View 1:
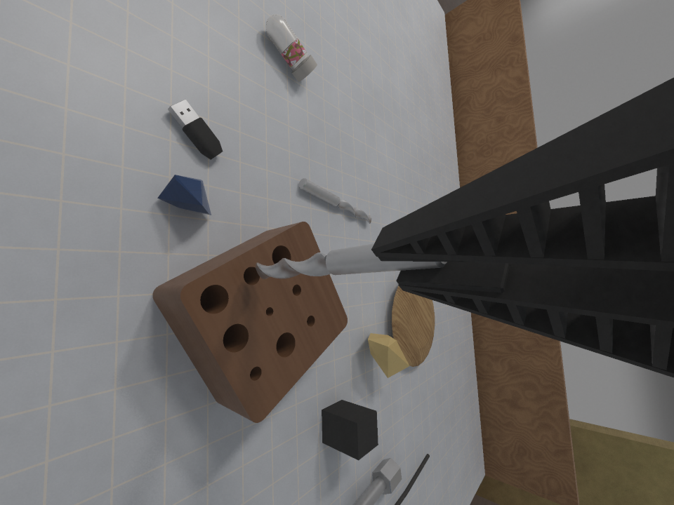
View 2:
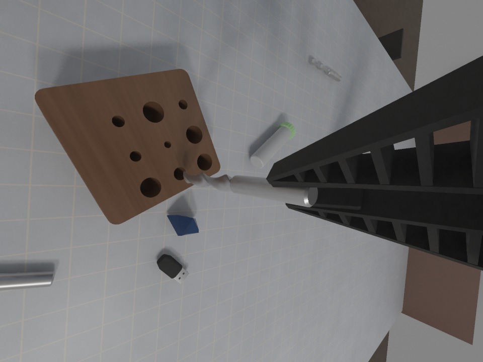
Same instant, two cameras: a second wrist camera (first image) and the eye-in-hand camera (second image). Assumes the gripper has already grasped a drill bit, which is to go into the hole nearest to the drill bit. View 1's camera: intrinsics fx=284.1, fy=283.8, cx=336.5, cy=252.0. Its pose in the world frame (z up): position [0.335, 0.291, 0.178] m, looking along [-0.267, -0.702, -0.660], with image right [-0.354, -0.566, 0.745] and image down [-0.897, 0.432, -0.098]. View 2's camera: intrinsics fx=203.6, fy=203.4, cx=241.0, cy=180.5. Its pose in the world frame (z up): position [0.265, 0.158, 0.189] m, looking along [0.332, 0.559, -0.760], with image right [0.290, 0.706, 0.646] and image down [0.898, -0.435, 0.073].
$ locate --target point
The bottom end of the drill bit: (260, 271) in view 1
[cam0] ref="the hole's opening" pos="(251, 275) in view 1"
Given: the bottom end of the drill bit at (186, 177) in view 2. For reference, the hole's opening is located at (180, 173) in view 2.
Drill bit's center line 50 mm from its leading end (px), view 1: (325, 263)
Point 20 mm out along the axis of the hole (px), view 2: (192, 175)
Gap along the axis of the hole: 9.9 mm
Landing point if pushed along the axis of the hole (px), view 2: (180, 176)
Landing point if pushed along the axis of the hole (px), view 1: (250, 272)
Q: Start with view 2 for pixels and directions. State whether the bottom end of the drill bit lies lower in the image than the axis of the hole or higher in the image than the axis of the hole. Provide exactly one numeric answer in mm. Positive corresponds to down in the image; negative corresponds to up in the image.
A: 2.1
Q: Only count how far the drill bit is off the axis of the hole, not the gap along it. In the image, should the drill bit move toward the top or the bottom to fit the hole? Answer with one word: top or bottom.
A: top
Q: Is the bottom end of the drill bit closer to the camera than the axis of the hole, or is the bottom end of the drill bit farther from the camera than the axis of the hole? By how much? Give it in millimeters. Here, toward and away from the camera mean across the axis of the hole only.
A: Farther, 0.9 mm
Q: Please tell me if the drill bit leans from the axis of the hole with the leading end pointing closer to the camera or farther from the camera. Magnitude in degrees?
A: Closer, 3°
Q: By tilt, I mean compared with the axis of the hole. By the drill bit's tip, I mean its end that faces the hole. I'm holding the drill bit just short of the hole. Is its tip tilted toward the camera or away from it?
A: Toward the camera.
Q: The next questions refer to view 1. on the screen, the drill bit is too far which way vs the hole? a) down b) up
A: b
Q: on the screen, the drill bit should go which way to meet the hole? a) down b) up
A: a
